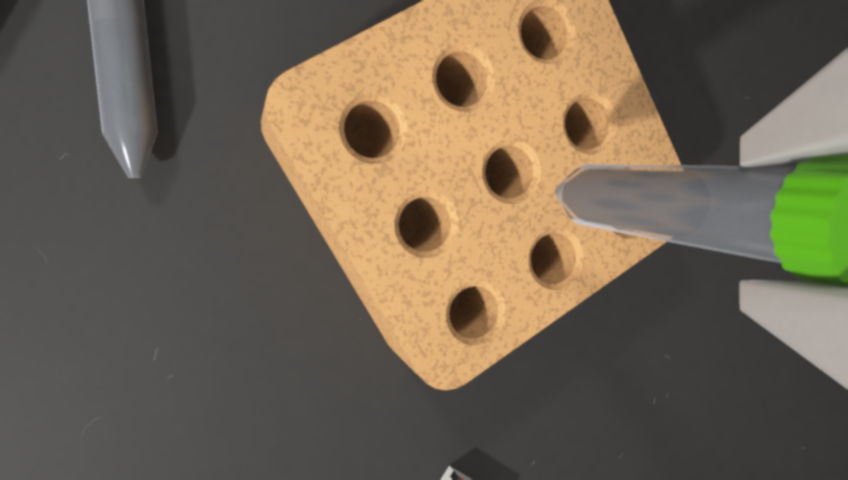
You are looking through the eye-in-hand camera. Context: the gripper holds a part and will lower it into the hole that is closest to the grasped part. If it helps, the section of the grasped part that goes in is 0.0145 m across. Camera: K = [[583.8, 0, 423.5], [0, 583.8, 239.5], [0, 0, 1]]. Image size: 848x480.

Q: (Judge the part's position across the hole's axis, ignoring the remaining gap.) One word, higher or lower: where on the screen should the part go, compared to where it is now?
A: higher
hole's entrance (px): [511, 171]
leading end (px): [560, 192]
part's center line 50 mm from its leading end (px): [706, 207]
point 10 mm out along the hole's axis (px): [527, 170]
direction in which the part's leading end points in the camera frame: [-0.30, -0.13, 0.95]
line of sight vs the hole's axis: 26°
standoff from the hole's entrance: 27 mm
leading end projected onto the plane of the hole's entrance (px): [514, 193]
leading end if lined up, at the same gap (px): [558, 166]
